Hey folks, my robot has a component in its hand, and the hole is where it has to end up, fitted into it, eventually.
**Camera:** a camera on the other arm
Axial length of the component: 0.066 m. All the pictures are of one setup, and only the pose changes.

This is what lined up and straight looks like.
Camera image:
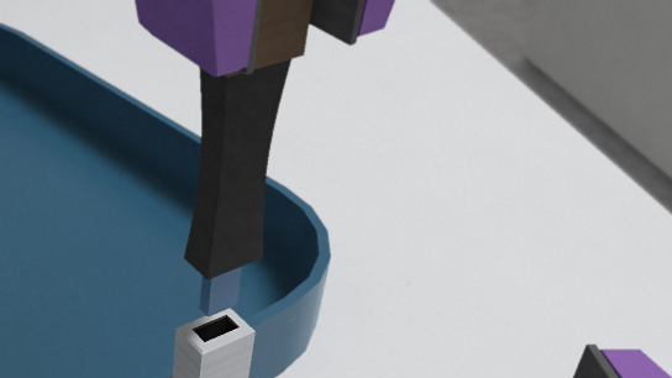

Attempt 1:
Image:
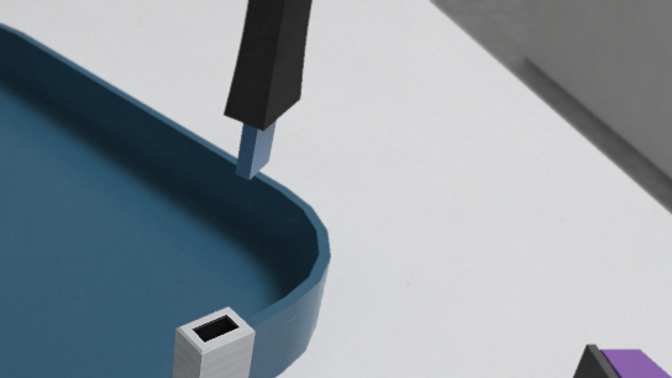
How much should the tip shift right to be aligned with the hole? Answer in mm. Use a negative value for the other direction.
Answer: -2

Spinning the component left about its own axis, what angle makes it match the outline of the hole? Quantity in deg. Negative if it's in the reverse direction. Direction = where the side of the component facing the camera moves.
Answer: +23

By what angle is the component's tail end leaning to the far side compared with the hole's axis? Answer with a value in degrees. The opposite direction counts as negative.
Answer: -3

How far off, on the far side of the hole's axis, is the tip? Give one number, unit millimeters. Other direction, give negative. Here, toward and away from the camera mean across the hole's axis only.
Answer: +2

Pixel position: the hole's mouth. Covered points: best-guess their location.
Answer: [215, 328]

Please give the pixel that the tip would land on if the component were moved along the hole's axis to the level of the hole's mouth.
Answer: [232, 320]

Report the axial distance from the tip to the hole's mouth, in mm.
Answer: 27

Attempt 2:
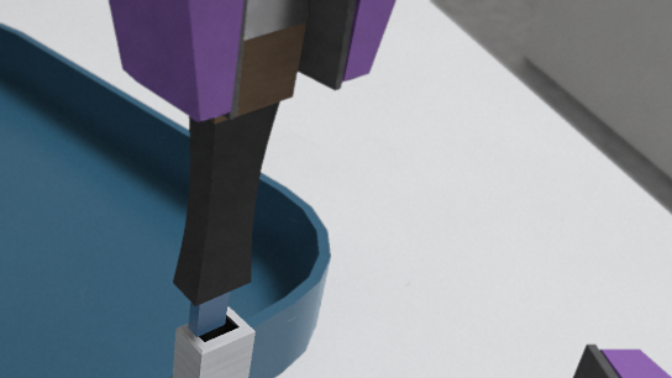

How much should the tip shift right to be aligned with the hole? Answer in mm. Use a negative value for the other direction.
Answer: +1

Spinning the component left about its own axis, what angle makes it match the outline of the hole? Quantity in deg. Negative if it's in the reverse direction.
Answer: 0

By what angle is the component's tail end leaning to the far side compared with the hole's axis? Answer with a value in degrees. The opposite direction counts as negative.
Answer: -4

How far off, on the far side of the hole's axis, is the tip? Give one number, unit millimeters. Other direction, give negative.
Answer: -1

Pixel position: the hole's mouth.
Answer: [215, 328]

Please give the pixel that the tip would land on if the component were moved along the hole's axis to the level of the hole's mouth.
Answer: [206, 329]

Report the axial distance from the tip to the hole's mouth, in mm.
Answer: 1
